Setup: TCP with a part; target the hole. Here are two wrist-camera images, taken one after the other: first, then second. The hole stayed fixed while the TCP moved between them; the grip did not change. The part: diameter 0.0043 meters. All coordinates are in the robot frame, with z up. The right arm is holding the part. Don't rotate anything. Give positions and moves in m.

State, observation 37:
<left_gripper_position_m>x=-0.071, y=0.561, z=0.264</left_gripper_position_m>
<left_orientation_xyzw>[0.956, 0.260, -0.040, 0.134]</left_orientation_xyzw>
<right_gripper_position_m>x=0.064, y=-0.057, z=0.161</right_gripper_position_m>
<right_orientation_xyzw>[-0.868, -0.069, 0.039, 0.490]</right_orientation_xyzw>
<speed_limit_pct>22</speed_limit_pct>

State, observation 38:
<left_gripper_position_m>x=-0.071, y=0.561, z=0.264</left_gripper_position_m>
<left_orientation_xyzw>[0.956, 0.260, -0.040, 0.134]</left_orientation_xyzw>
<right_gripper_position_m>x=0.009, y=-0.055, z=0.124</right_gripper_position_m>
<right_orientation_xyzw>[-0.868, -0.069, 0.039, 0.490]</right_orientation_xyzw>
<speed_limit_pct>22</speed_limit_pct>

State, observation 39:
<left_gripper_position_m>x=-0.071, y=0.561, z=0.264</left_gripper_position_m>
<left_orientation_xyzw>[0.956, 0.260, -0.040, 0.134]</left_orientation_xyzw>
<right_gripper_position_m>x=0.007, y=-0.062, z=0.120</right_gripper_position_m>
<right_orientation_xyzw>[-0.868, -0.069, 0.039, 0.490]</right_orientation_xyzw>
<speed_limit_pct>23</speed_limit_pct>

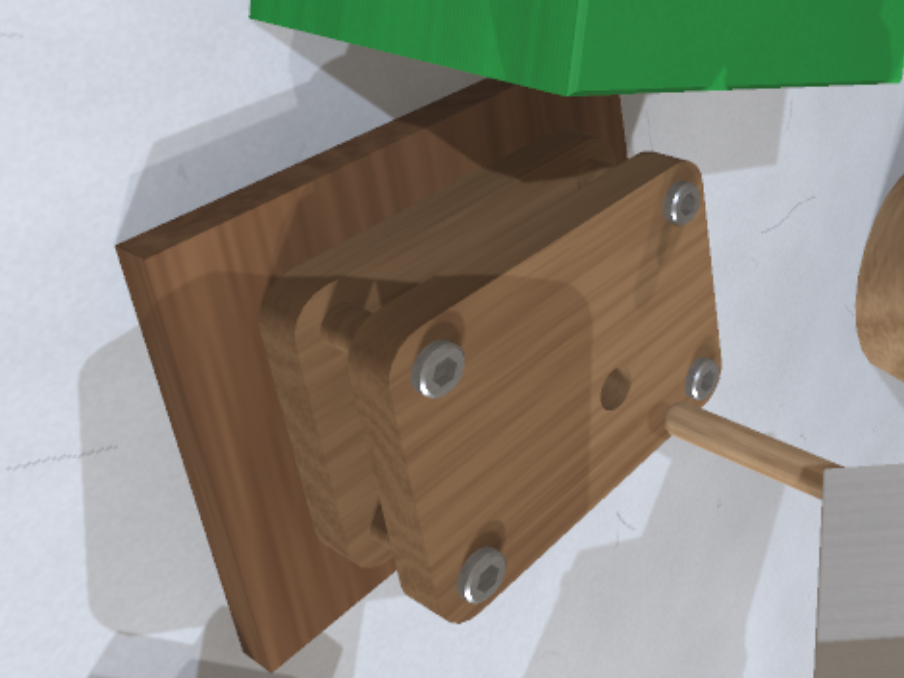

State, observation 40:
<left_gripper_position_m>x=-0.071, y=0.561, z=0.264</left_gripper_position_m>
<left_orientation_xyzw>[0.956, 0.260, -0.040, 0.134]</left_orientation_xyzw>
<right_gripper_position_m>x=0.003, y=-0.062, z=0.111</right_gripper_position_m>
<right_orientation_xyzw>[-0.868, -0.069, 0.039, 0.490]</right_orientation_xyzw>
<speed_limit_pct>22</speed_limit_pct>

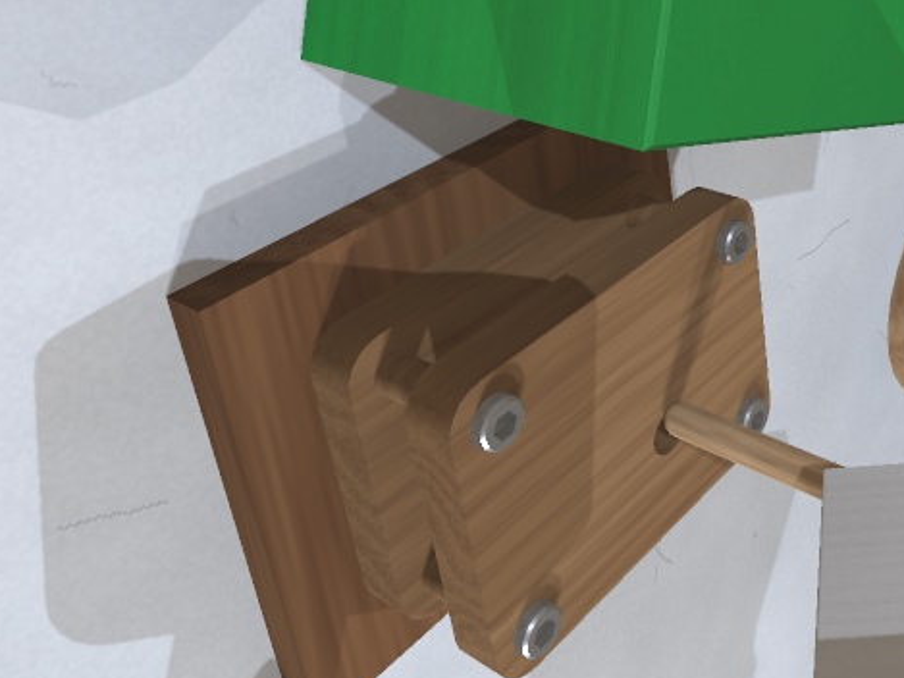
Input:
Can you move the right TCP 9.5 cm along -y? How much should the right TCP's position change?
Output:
x=0.000, y=-0.095, z=0.000
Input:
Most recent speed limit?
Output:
22%
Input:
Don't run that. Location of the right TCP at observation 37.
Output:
x=0.064, y=-0.057, z=0.161
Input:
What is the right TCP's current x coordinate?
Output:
0.003 m
